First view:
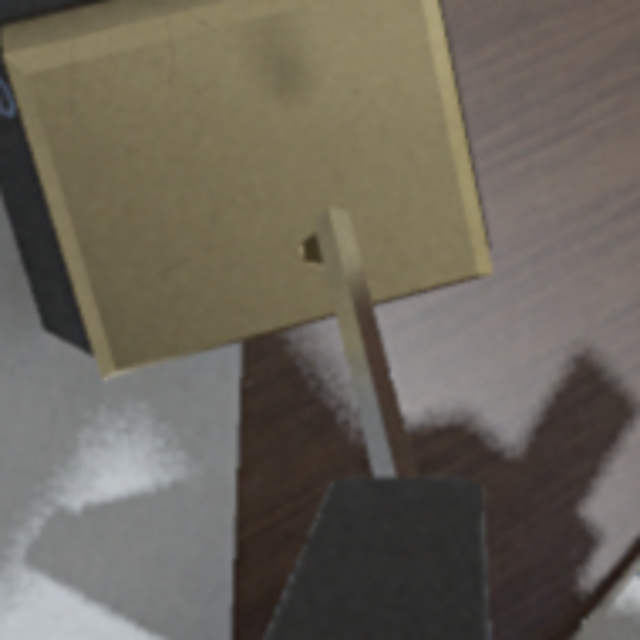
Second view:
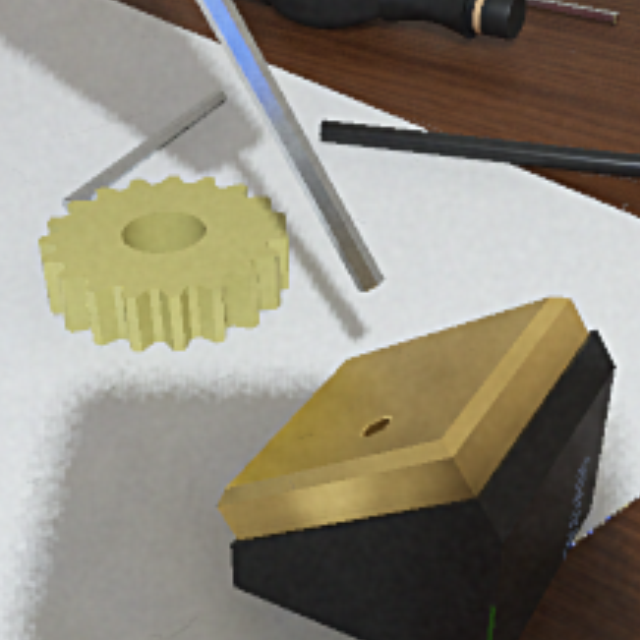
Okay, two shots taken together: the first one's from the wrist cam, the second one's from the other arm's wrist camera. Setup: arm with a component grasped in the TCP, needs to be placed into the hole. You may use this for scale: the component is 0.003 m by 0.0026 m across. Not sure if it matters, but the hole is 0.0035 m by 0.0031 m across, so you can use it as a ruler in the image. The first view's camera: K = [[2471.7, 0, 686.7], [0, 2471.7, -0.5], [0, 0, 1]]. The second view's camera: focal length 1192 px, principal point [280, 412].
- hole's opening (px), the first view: [323, 249]
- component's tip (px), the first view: [332, 222]
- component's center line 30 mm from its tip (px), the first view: [390, 454]
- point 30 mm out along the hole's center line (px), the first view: [386, 476]
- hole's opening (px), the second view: [375, 426]
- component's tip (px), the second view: [372, 286]
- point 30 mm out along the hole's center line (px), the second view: [225, 169]
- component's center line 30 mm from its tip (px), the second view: [227, 24]
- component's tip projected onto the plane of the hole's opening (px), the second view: [423, 376]
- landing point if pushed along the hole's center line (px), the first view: [311, 147]
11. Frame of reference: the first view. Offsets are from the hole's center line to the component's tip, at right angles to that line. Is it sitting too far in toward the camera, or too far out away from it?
Too far in toward the camera
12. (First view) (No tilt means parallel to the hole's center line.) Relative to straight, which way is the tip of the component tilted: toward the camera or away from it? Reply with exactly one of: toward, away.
away
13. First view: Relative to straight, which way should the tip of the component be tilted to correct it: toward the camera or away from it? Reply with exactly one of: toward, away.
toward
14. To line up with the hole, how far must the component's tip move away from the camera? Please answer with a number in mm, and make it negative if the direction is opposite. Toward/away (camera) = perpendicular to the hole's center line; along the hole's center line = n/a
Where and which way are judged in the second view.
-6.6
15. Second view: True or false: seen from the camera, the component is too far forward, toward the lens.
False
